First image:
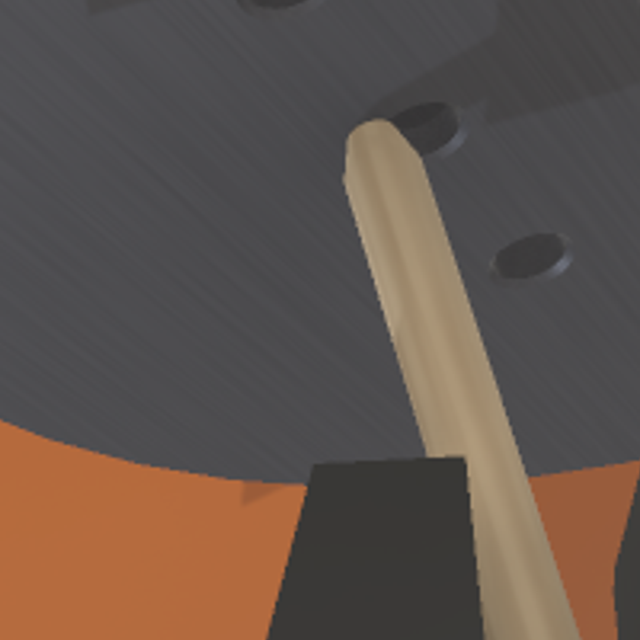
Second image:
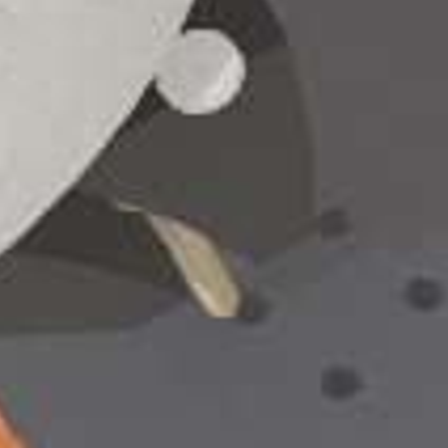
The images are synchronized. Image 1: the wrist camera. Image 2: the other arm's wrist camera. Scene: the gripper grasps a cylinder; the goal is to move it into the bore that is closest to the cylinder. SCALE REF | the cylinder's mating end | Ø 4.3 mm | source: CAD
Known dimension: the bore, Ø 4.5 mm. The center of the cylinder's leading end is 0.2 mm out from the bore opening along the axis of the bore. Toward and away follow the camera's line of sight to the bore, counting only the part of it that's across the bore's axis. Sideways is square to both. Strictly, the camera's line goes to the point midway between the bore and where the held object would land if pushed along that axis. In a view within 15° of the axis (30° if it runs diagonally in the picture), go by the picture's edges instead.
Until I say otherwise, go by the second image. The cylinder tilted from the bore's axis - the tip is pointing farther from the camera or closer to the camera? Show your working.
Tip at (226, 307)
20 mm back along its center line: (186, 243)
If it were straight, that would be at (185, 238)
The difference has a component of 5.2 px closer to the camera
At about 7.44 px/mm, that's 5.2 / 7.44 = 0.7 mm
Its back end leans asin(0.7 / 20) = 2° that way, so its tip points farther from the camera
=> Farther
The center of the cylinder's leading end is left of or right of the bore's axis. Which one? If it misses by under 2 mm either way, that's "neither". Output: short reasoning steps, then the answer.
Tip at (226, 307), bore at (250, 307)
Gap along the axis ≈ 0.2 mm
Pushed straight in, it lands at (226, 308)
Its miss has a component of 21.3 px left
Scale that way ≈ 7.75 px/mm
Offset = 21.3 / 7.75 = 2.7 mm
=> Left
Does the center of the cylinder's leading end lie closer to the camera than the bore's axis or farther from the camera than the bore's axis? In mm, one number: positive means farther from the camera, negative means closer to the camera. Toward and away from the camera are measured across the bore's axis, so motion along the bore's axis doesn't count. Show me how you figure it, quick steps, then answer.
The second image: tip at (226, 307), bore at (250, 307)
The first image: tip at (371, 136), bore at (422, 136)
Let g be the gap along the axis, d the offset away from the second image's camera, and s the offset to the right in the second image
s ≈ -2.8 mm
In the second image it looks 1.3 mm out along the axis: 0.46 g + 0.89 d + 0.02 s = 1.3
In the first image it looks -0.9 mm out along the axis: 0.79 g - 0.61 d + 0.07 s = -0.9
Solving: g = 0.2 mm, d = 1.4 mm
=> 1.4
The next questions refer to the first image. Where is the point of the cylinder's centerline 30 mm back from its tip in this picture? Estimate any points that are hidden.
(527, 625)
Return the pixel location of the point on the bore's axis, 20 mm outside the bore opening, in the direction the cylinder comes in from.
(527, 434)
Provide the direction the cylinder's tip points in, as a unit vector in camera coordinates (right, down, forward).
[-0.17, -0.84, 0.51]
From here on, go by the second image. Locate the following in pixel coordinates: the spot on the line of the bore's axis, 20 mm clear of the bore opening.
(212, 236)
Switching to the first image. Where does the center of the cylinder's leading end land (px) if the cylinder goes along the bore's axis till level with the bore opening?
(370, 133)
